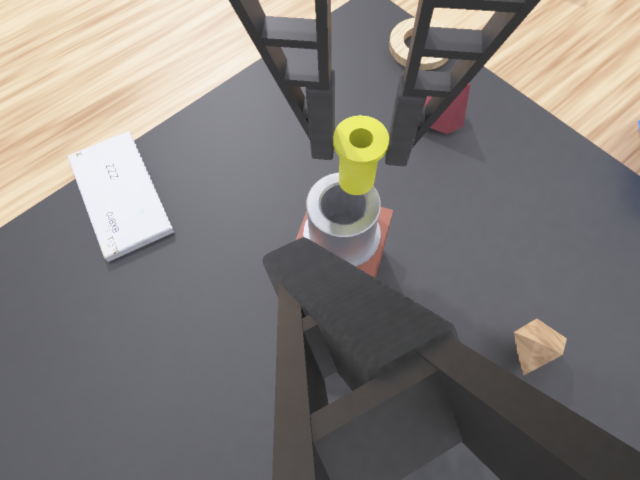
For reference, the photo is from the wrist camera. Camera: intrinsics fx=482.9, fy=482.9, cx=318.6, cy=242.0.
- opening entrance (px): [343, 203]
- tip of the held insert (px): [356, 179]
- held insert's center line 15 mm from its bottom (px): [359, 154]
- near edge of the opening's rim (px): [341, 223]
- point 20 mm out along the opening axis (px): [345, 169]
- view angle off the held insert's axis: 31.3°
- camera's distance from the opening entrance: 16.4 cm
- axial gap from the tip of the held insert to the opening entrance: 2 mm
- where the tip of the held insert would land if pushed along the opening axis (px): [356, 181]
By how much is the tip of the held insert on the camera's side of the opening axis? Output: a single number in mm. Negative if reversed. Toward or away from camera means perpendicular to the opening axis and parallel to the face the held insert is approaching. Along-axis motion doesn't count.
-9
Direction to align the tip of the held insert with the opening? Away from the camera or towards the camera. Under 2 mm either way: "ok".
towards
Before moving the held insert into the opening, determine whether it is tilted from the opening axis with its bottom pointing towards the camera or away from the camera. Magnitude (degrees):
1.5° away
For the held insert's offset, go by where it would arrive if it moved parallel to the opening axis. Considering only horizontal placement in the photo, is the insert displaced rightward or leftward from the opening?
It's displaced rightward.
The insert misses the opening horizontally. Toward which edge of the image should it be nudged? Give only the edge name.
left
